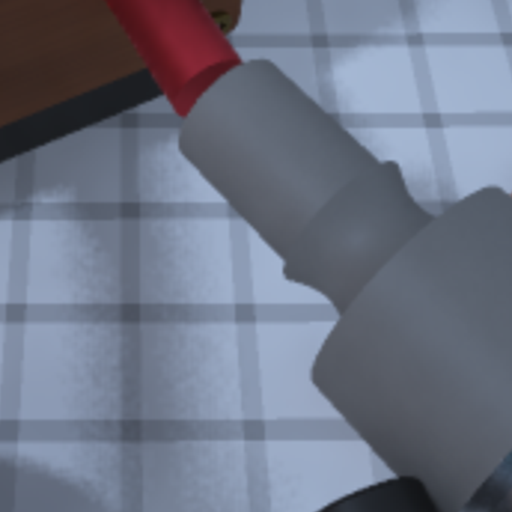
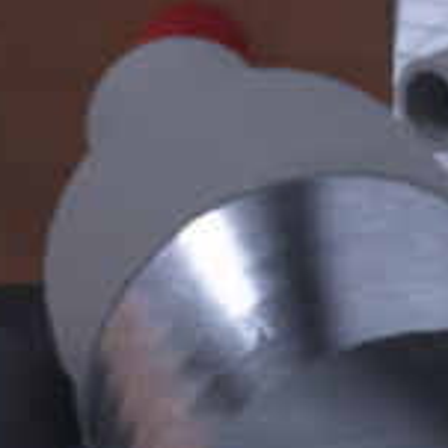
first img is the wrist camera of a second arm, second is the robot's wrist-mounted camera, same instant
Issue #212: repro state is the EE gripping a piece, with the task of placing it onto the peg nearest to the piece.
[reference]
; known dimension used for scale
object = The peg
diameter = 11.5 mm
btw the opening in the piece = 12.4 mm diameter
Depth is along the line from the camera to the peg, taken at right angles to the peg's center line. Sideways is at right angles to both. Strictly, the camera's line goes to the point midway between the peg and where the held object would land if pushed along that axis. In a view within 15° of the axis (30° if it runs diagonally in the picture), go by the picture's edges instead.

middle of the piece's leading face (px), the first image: x=226, y=107
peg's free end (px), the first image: x=211, y=89
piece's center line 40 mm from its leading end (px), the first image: x=462, y=339
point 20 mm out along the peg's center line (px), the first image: x=289, y=206
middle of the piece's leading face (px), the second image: x=181, y=128
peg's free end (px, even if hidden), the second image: x=194, y=139
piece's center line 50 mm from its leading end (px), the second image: x=318, y=383
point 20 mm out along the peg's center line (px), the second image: x=192, y=227
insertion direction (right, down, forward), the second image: [-0.14, -0.56, 0.81]
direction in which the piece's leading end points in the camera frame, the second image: [-0.33, -0.53, 0.78]
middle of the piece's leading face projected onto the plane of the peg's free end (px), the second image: x=182, y=108
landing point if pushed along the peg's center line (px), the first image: x=206, y=78
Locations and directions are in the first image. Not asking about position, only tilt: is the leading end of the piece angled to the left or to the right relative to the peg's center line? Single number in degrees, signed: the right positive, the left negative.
-11
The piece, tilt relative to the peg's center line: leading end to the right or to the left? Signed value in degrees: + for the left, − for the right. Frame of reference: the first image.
+11
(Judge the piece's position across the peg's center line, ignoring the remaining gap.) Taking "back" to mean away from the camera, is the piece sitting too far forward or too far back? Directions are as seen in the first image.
too far forward
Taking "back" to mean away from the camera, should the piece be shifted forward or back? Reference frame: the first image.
back
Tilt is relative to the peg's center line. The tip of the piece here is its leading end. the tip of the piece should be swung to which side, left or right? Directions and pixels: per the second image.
right
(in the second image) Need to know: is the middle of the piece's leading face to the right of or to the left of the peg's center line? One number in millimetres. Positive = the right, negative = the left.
-1.2
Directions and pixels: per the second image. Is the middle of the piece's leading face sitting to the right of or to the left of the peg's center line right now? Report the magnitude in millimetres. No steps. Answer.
left, 1.2 mm
